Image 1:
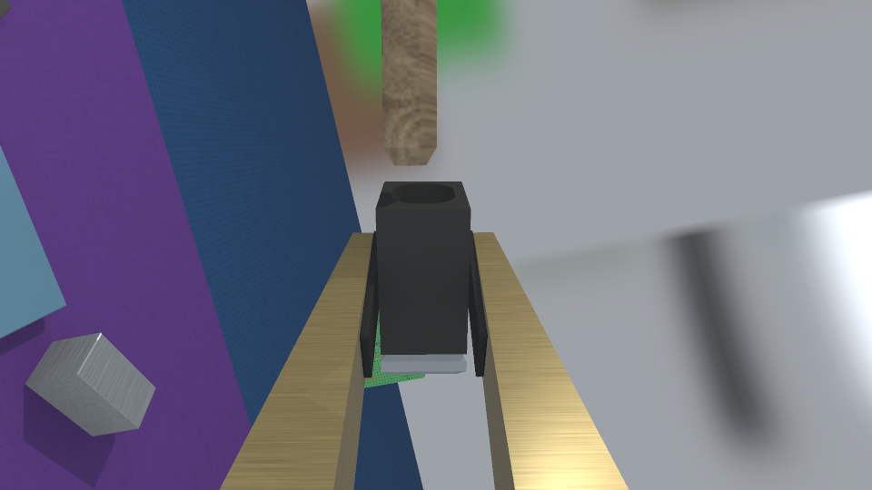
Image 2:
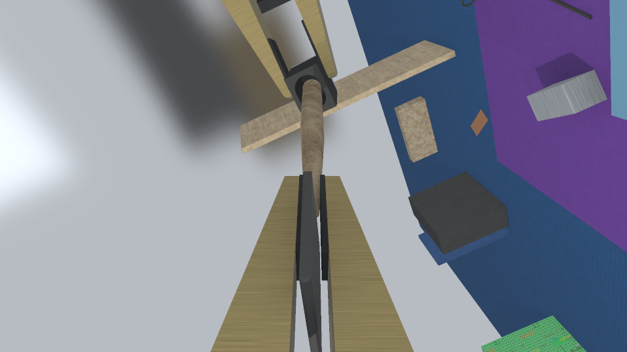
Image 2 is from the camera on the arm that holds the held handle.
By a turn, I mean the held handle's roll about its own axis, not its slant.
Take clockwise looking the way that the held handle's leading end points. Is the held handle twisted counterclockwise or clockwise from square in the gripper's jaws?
counterclockwise
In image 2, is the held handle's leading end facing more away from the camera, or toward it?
away
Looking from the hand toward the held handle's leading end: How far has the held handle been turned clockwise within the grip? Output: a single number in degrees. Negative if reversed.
-5
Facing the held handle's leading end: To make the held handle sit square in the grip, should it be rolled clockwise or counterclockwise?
counterclockwise
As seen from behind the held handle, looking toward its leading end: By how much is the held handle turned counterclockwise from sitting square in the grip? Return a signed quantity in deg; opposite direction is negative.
5
